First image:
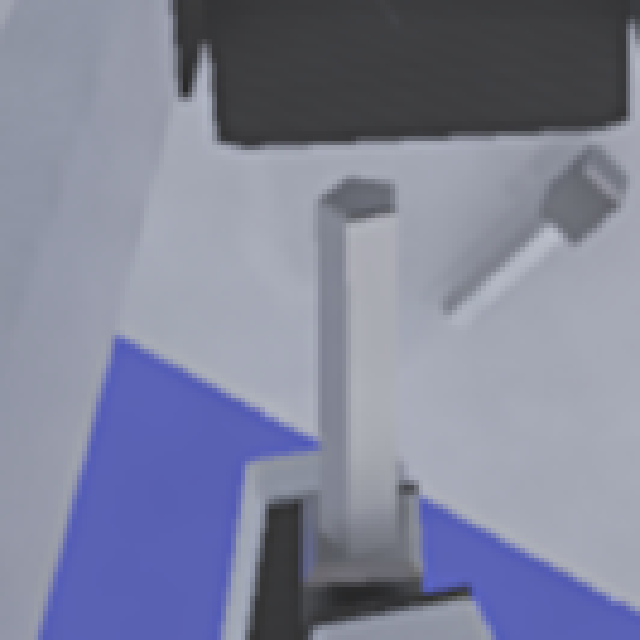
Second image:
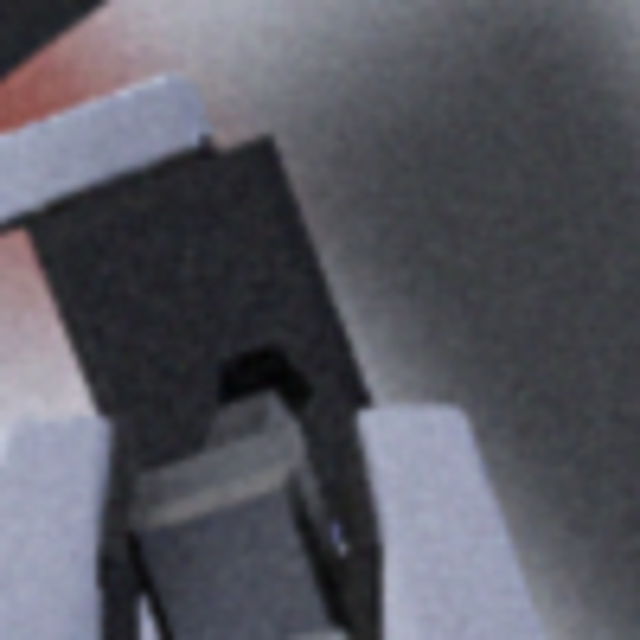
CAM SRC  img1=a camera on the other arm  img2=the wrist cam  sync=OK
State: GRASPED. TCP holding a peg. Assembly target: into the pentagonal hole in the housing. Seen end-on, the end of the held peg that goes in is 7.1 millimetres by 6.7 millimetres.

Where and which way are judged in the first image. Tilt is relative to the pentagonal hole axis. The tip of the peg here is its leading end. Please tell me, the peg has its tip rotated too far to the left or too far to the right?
Too far to the right.
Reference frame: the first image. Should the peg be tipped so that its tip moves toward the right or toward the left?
Its tip should move toward the left.
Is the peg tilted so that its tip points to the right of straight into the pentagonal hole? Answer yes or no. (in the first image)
yes
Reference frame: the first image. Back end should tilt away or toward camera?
away
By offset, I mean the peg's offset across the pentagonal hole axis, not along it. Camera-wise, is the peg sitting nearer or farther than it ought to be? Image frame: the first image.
nearer
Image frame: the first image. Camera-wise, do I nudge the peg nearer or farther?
farther
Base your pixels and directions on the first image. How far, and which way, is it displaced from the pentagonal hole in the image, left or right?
1.9 mm left
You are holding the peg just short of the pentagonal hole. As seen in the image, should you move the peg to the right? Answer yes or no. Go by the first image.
Yes
